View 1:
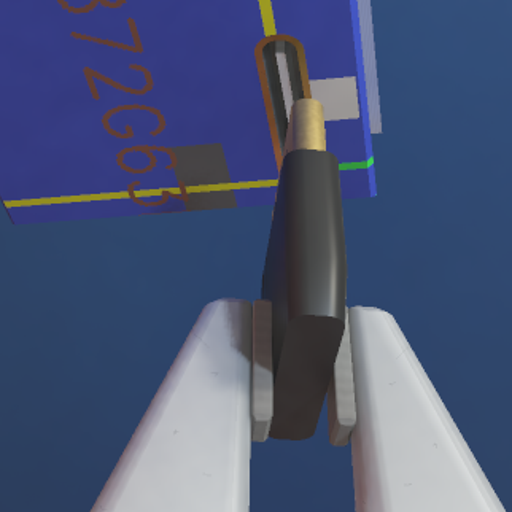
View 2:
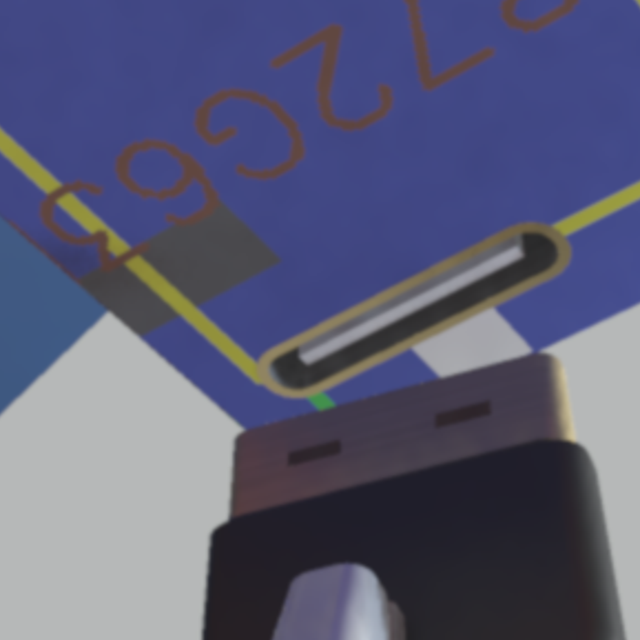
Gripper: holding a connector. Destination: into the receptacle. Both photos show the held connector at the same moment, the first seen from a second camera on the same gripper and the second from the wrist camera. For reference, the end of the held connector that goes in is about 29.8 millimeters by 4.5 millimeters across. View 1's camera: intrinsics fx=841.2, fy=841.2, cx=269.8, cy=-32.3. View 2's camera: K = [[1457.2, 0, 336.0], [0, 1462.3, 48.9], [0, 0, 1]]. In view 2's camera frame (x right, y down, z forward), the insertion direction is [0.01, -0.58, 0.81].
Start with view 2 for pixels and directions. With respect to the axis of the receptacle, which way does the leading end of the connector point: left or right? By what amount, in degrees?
0°
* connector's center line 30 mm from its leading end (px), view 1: (301, 366)
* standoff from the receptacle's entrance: 9.3 mm
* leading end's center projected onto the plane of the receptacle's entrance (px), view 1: (294, 122)
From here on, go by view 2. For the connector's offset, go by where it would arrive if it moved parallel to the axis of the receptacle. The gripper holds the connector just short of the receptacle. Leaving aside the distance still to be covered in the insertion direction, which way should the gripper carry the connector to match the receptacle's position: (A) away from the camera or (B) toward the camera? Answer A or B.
B
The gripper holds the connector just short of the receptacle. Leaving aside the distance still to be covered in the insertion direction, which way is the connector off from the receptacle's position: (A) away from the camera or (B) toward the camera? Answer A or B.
A
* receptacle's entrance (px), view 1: (290, 113)
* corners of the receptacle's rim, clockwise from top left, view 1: (259, 42), (295, 39), (317, 175), (286, 178)
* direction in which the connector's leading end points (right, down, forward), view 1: [0.00, -0.59, 0.81]
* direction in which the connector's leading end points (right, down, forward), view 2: [0.00, -0.59, 0.81]
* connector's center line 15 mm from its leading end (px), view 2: (401, 559)
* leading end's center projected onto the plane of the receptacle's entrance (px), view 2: (392, 326)
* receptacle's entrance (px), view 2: (408, 314)
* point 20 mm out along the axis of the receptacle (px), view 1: (291, 220)
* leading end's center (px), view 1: (295, 169)
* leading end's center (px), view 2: (395, 406)
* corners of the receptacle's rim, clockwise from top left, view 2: (259, 364), (536, 224), (567, 260), (293, 395)
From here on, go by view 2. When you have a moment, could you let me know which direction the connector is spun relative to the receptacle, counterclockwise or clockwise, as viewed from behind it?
Clockwise
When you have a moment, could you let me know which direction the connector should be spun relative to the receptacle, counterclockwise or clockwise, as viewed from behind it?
Counterclockwise
